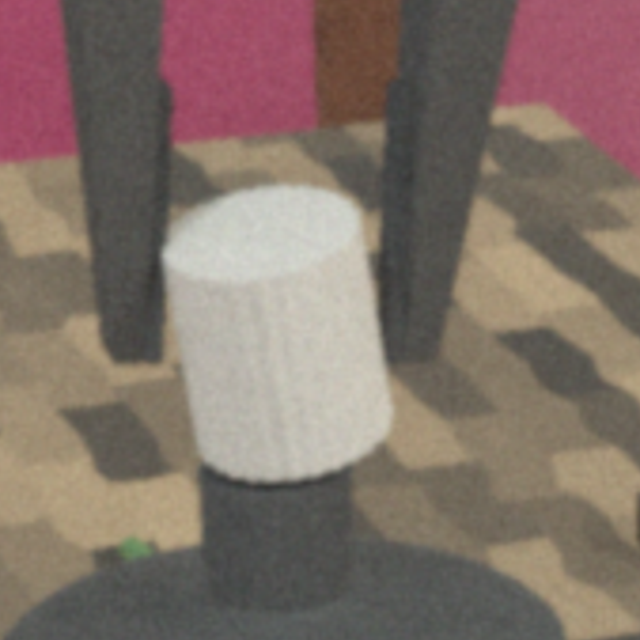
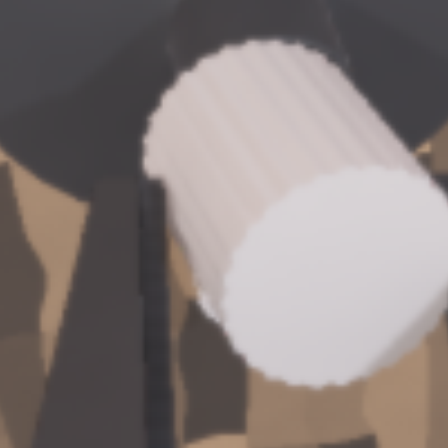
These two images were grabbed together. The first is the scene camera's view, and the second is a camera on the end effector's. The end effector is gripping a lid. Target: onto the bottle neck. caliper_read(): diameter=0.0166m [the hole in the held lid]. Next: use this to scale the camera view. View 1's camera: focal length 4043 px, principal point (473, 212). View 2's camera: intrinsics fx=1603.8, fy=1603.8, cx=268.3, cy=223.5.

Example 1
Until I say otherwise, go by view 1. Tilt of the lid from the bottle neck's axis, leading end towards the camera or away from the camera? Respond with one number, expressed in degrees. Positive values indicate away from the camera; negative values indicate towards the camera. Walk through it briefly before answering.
If it were straight, the lid would be seen about 70° from end-on
It's seen about 60° from end-on
Its tail end leans 70 - 60 = 10° towards the camera, so its leading end points away from the camera
Answer: 10

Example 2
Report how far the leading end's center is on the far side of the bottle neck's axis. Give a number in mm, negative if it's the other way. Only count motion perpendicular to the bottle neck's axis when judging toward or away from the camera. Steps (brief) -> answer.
View 1: leading end at (295, 429), bottle neck at (274, 464)
View 2: leading end at (252, 144), bottle neck at (273, 112)
Let g be the gap along the axis, d the offset away from view 1's camera, and s the offset to the right in view 1
s ≈ 2.3 mm
In view 1 it looks 3.6 mm out along the axis: 0.93 g + 0.36 d = 3.6
In view 2 it looks 2.1 mm out along the axis: 0.61 g + 0.71 d - 0.35 s = 2.1
Solving: g = 3.4 mm, d = 1.1 mm
Answer: 1.1

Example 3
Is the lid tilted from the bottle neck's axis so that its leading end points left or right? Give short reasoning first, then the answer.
Leading end at (295, 429)
20 mm back along its center line: (264, 258)
If it were straight, that would be at (287, 243)
The difference has a component of 23.7 px left
At about 9.96 px/mm, that's 23.7 / 9.96 = 2.4 mm
Its tail end leans asin(2.4 / 20) = 7° that way, so its leading end points right
Answer: right
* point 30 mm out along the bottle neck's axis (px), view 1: (262, 184)
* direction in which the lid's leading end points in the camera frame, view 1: [0.13, 0.88, 0.45]
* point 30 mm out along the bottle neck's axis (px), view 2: (344, 341)
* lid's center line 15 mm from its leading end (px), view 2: (310, 229)
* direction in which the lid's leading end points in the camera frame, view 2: [-0.32, -0.50, 0.80]
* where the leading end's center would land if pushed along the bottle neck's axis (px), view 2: (246, 122)
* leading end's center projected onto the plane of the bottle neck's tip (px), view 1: (296, 459)

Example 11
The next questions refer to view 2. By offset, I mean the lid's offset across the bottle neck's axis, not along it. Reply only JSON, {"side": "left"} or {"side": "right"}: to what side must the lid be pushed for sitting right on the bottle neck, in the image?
{"side": "right"}

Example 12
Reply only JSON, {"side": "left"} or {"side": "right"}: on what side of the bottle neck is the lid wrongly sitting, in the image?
{"side": "left"}
